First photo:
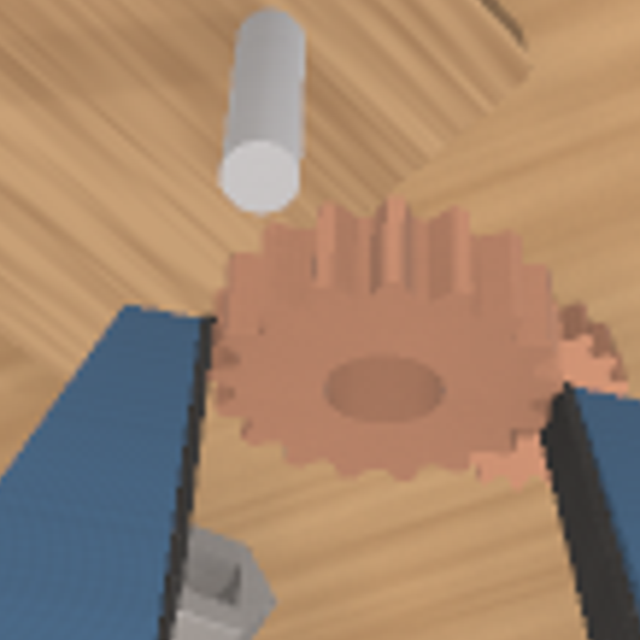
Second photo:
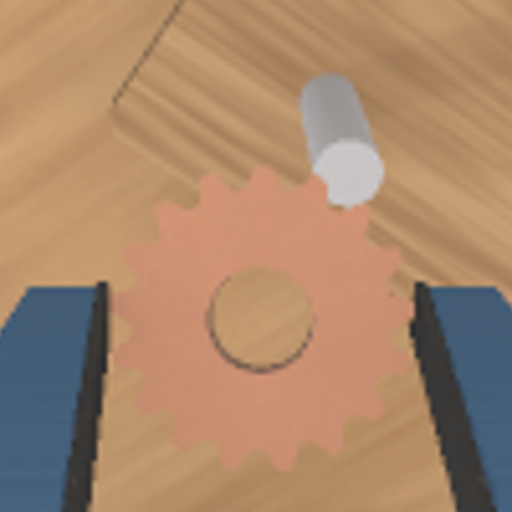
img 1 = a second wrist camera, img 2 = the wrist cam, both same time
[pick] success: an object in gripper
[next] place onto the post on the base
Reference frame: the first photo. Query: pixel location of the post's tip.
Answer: (260, 177)
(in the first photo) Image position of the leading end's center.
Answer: (385, 311)
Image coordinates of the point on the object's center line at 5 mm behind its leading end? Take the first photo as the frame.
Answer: (384, 359)
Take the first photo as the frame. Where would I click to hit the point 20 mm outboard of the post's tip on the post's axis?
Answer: (251, 280)
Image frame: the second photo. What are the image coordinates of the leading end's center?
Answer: (261, 316)
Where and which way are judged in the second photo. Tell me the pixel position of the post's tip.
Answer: (348, 173)
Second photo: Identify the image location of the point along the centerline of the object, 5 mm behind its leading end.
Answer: (261, 318)
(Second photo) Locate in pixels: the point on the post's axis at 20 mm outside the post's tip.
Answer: (364, 229)
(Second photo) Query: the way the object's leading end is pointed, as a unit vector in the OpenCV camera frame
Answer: [0.06, -0.08, 1.00]
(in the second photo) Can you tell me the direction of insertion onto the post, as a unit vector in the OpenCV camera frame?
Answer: [0.01, -0.42, 0.91]
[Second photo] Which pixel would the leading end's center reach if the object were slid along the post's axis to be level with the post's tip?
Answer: (255, 218)
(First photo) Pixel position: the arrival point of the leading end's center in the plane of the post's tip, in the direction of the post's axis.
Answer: (377, 148)
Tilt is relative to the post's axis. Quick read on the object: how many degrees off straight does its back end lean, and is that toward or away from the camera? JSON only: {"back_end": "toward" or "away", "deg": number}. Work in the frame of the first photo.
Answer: {"back_end": "away", "deg": 20}
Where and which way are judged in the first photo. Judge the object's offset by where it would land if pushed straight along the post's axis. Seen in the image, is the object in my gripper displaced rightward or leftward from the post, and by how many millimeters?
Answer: Rightward, 12 mm
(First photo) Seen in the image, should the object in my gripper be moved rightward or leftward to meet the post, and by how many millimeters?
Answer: Leftward, 12 mm
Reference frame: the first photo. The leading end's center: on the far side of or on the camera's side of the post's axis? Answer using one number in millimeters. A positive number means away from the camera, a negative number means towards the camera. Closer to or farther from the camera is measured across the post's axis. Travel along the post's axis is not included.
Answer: -3
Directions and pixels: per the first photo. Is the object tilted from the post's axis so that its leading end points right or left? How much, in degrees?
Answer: 1 deg right
